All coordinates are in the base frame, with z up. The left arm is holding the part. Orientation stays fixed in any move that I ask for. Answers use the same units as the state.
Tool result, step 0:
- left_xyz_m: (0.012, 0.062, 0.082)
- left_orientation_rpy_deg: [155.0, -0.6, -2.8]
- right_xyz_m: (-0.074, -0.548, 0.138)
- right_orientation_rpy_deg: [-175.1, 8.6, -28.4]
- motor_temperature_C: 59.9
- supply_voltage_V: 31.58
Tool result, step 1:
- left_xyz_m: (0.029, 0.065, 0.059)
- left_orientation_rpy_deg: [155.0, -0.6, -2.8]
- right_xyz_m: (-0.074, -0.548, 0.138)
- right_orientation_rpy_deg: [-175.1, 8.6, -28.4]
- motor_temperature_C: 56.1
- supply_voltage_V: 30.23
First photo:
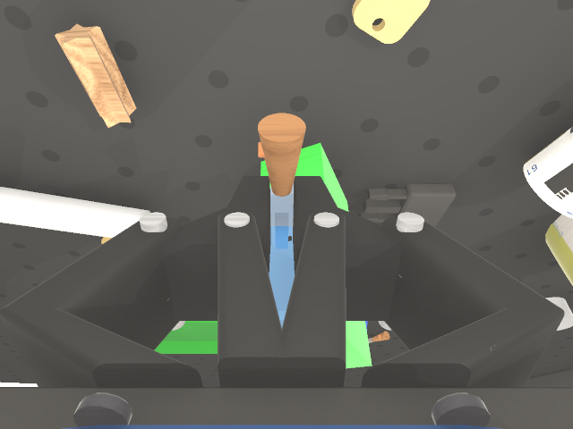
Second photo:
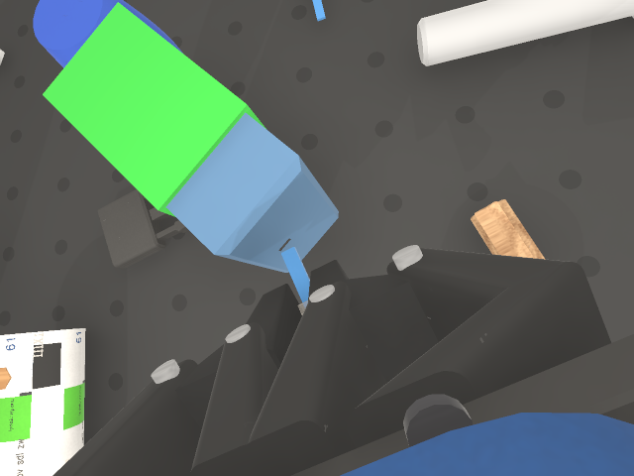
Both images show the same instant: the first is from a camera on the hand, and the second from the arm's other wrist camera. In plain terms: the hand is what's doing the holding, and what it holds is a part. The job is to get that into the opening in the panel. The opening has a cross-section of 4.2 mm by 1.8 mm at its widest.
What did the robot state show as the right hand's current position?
(-0.074, -0.548, 0.138)
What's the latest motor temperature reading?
56.1 C
